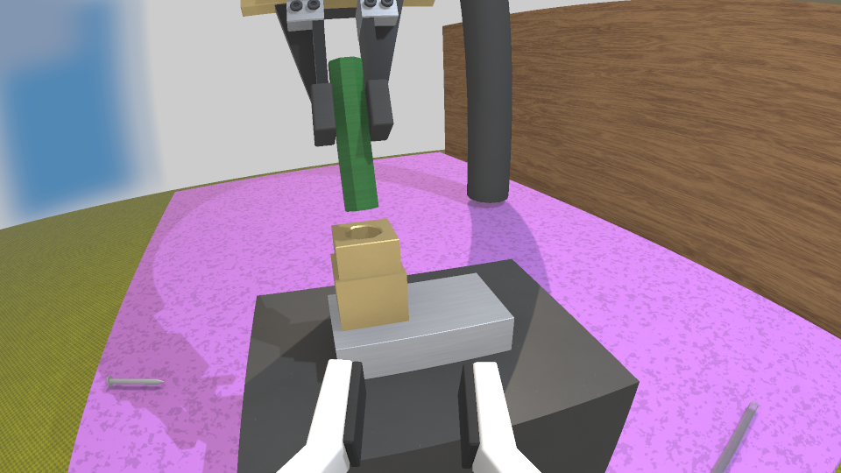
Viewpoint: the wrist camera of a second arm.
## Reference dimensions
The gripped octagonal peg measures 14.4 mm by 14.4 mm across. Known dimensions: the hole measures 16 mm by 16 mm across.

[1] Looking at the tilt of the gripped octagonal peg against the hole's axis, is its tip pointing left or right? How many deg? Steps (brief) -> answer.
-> Tip at [361, 209]
50 mm back along its center line: [348, 97]
If it were straight, that would be at [353, 95]
The difference has a component of 5.8 px left
At about 2.34 px/mm, that's 5.8 / 2.34 = 2.5 mm
Its back end leans asin(2.5 / 50) = 3° that way, so its tip points right
Answer: 3 degrees right

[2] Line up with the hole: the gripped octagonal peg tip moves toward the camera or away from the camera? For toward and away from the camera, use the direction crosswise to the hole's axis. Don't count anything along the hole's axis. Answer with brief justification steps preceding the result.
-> Tip at [361, 209], hole at [363, 231]
Gap along the axis ≈ 12.3 mm
Pushed straight in, it lands at [363, 234]
Its miss has a component of 3.0 px toward the camera
Scale that way ≈ 0.81 px/mm
Offset = 3.0 / 0.81 = 3.7 mm
Answer: Away

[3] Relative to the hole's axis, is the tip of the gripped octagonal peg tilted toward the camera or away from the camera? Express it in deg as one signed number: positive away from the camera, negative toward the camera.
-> -13
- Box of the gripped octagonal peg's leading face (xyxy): [345, 206, 378, 211]
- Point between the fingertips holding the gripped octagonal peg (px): [352, 135]
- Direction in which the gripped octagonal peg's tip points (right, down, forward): [0.11, 0.98, 0.17]
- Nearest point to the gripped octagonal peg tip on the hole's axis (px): [361, 206]
